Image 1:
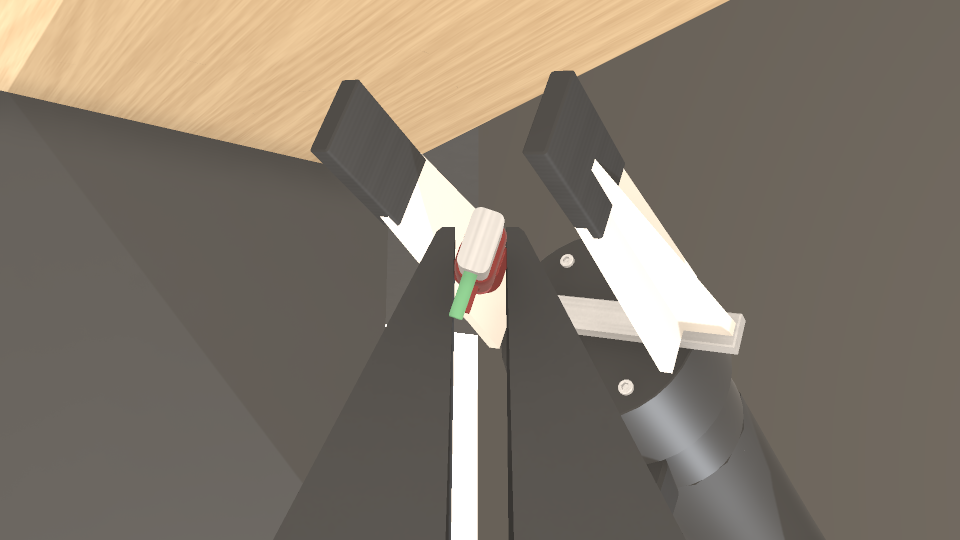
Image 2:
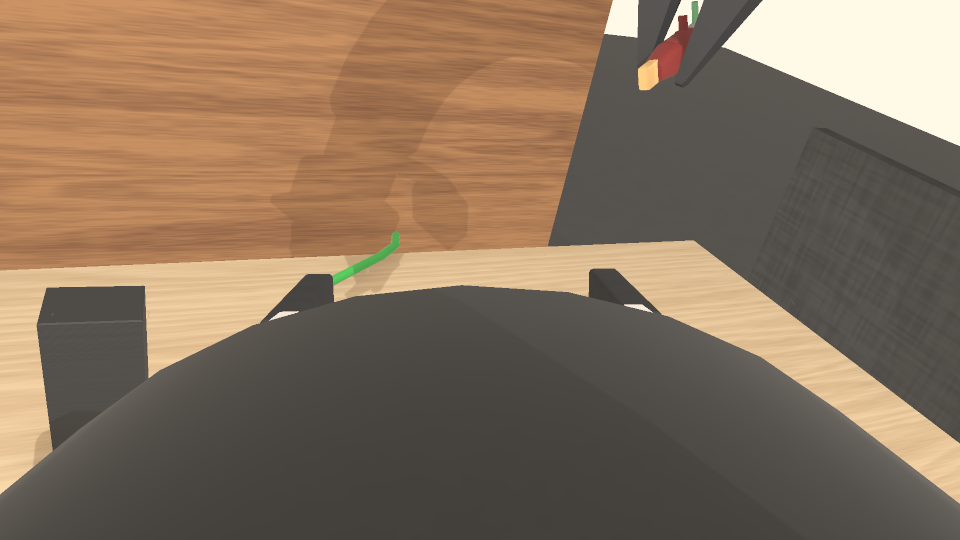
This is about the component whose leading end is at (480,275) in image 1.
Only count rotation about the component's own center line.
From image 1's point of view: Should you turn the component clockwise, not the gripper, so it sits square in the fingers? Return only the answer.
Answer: No
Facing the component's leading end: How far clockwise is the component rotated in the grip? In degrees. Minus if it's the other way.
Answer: -18.7
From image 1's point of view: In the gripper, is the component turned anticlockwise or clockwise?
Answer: Clockwise
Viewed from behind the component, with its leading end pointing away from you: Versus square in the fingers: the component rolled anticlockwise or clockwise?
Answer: Clockwise
